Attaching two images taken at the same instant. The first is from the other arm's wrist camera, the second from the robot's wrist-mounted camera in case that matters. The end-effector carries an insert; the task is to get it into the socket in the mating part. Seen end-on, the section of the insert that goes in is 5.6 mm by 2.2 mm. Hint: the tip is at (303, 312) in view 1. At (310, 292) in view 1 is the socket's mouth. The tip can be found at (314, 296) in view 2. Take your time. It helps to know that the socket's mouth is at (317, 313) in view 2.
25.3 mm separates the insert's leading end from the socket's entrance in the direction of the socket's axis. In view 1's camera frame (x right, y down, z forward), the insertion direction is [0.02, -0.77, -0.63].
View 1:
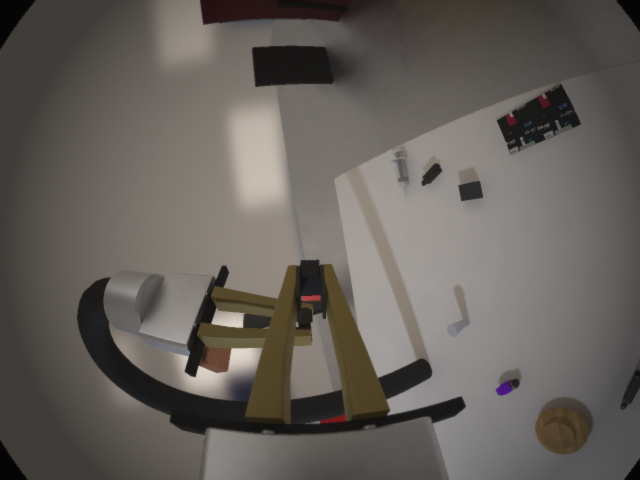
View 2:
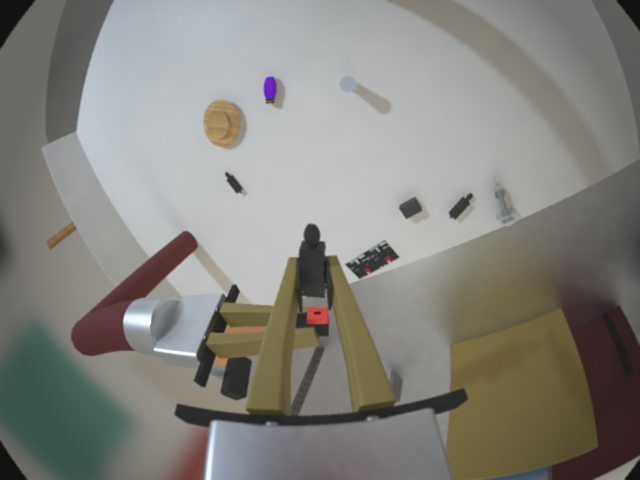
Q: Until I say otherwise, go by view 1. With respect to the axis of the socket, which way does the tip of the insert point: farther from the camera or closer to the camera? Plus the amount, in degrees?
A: closer, 2.7 degrees

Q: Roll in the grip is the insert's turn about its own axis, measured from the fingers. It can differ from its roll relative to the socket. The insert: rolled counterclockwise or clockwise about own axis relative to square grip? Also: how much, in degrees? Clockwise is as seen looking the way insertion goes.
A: Unclear from this view: somewhere between 19.0 degrees clockwise and 14.0 degrees counterclockwise. A closer look or another angle would help.

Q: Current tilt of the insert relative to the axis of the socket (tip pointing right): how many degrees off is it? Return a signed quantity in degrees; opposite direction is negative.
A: -0.7

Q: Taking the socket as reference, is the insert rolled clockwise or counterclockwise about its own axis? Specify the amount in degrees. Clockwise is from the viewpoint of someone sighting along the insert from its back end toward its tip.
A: Unclear from this view: probably between 19.0 degrees clockwise and 14.0 degrees counterclockwise. A closer look or another angle would help.

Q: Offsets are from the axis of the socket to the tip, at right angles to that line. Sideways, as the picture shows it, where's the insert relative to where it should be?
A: Too far left

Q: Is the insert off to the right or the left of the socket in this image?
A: The left

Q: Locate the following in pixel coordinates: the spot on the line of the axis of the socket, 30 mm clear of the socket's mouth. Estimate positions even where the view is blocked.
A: (312, 315)

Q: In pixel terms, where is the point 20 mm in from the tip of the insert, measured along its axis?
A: (304, 324)

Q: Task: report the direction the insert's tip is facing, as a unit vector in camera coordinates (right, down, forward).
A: [0.01, -0.74, -0.67]

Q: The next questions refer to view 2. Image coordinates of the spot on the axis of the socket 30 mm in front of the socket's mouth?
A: (314, 285)

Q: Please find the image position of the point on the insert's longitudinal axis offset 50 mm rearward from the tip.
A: (311, 232)

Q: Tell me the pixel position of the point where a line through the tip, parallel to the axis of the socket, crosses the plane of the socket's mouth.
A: (317, 319)

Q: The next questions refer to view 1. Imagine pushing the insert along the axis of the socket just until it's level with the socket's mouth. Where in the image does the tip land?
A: (301, 291)

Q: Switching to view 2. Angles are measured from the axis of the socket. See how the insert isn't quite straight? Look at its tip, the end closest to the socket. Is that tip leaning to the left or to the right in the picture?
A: Left

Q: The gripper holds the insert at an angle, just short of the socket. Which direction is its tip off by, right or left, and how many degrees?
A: Left, 2.8 degrees
